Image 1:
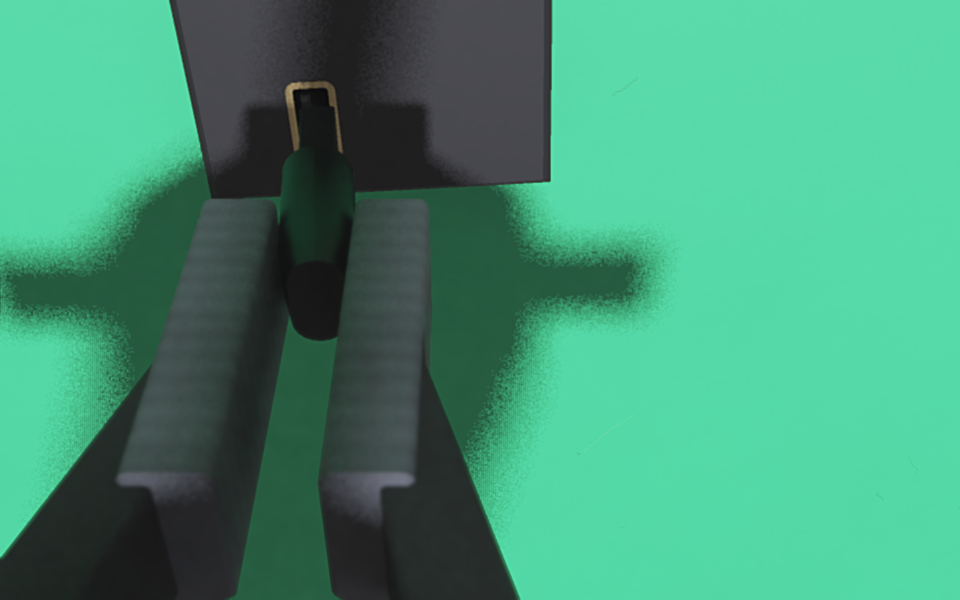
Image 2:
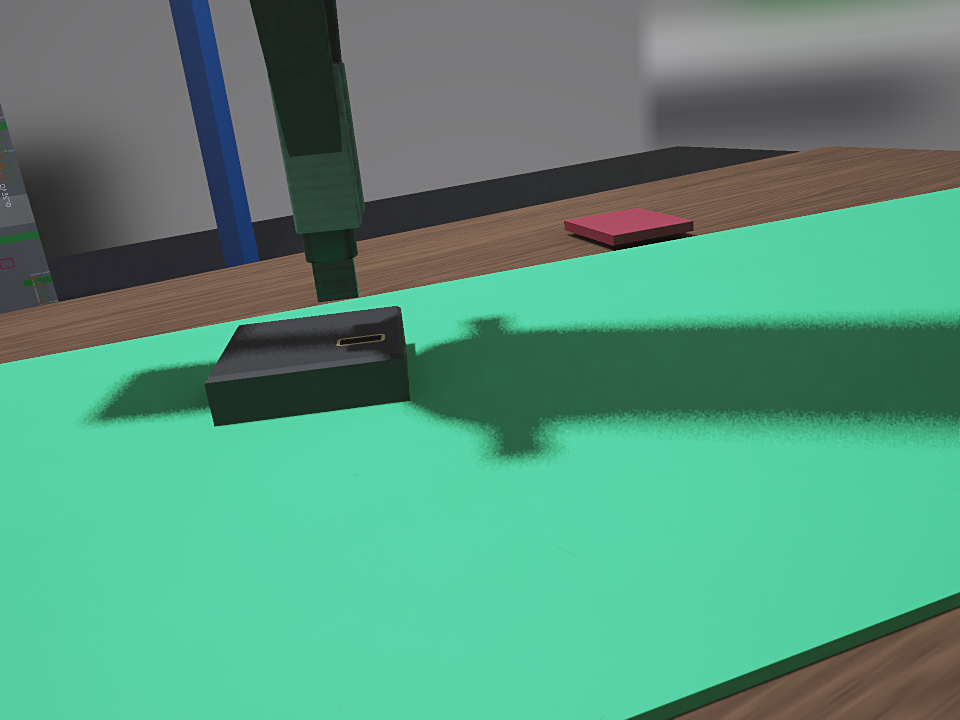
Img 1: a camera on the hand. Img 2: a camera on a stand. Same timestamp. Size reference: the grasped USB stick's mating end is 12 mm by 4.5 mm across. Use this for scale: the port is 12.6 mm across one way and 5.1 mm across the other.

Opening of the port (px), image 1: (315, 126)
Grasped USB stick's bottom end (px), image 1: (321, 145)
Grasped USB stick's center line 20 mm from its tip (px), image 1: (319, 232)
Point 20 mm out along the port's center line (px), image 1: (305, 204)
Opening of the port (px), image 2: (360, 340)
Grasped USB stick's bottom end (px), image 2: (338, 298)
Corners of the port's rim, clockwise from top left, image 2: (340, 340), (381, 334), (381, 340), (339, 345)
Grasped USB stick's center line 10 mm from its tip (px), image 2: (333, 265)
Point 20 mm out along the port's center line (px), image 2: (350, 276)
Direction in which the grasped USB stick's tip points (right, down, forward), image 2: [0.10, 0.95, 0.30]
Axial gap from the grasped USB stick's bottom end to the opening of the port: 13 mm
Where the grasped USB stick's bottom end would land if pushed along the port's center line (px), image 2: (345, 339)
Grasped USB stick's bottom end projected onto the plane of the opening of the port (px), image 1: (326, 96)
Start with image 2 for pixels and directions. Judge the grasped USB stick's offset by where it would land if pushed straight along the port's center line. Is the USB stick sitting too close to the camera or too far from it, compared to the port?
Too far
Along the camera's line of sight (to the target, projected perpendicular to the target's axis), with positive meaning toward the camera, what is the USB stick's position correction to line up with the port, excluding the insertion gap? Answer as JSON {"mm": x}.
{"mm": 3}
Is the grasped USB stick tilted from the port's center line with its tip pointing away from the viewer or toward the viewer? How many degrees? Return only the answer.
3 deg toward
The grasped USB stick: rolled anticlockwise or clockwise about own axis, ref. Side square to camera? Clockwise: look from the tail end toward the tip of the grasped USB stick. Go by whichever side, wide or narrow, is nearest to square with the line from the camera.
Clockwise
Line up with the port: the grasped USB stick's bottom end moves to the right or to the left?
Right
